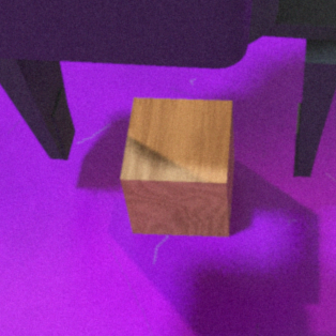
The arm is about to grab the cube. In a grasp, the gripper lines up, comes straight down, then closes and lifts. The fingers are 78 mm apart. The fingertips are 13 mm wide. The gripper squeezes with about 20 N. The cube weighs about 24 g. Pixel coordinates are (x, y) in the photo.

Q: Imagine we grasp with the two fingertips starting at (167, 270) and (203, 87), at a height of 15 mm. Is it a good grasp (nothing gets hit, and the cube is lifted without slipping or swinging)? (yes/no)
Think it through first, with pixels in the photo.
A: Way in: clear.
The fingers overlap it by 19 mm from their tips.
Width at the pads: 34 mm
Once gripped, the pads press on it head-on.
Weight: about 24 g
Center of mass: (181, 168), 2 mm horizontally from the middle of where it's gripped
The pads can hold that.
Answer: yes
